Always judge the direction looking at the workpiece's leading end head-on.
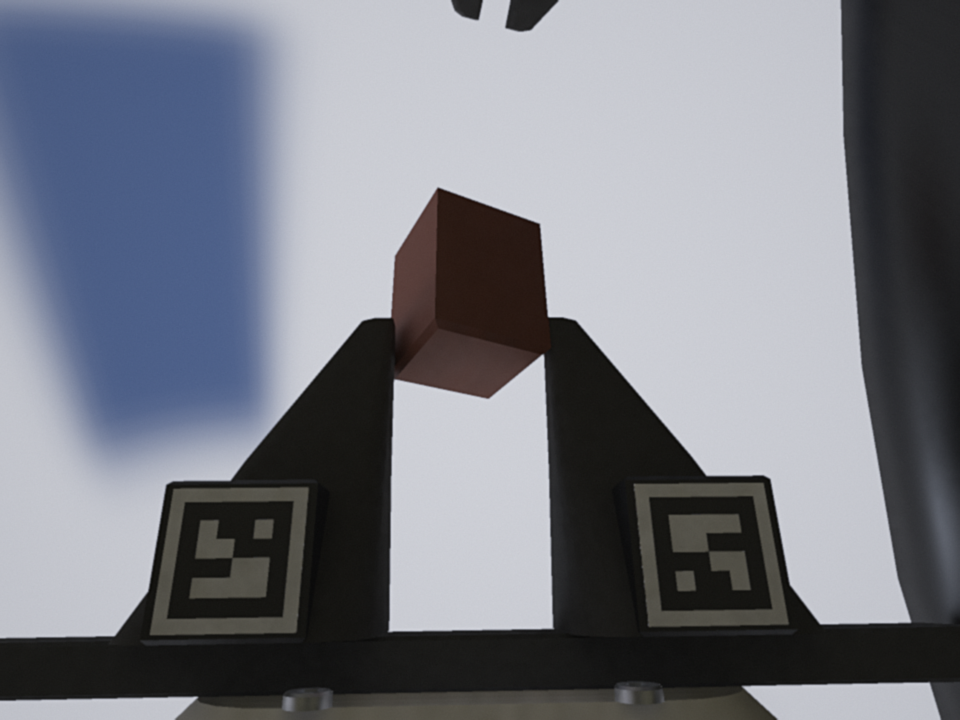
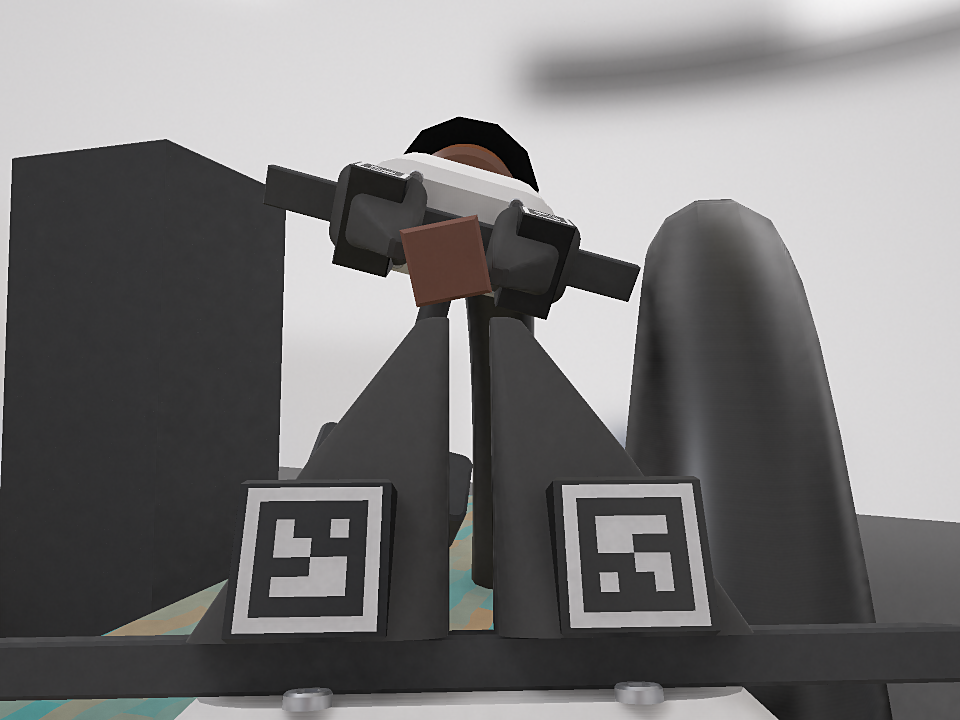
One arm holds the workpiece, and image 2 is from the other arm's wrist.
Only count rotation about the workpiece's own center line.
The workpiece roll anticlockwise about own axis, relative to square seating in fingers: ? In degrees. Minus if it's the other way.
26

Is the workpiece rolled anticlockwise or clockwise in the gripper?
anticlockwise
